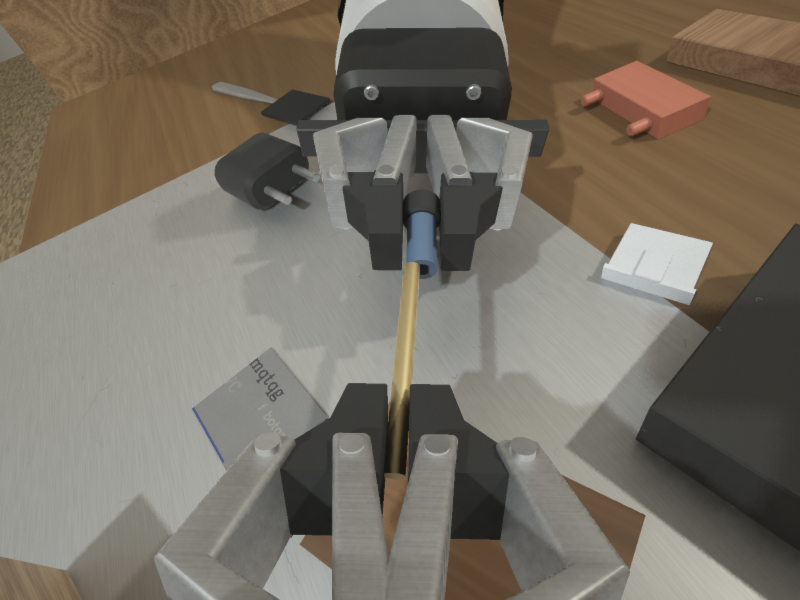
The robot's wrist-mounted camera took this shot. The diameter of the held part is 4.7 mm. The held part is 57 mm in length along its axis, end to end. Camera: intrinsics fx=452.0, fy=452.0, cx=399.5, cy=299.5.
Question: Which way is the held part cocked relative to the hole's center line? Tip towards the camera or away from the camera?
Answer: away
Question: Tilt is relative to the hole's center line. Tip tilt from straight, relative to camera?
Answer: 3.2° away from the camera.
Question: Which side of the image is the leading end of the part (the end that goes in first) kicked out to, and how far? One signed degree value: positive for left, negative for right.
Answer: -3.1°
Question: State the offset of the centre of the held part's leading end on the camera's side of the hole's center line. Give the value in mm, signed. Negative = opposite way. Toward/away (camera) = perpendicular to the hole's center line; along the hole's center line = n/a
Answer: 1
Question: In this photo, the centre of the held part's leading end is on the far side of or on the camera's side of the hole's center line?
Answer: camera's side
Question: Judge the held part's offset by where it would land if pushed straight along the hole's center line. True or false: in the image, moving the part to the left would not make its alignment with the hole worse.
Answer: False
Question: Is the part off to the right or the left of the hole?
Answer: It's off to the left.
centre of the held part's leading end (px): (411, 267)
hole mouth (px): (421, 269)
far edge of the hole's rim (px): (421, 275)
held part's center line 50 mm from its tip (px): (397, 441)
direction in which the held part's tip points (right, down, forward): [0.08, -0.80, 0.60]
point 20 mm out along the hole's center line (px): (422, 330)
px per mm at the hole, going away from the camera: 2.2
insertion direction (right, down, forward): [0.02, -0.83, 0.56]
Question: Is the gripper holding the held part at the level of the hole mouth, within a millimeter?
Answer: yes
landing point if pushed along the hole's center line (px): (411, 266)
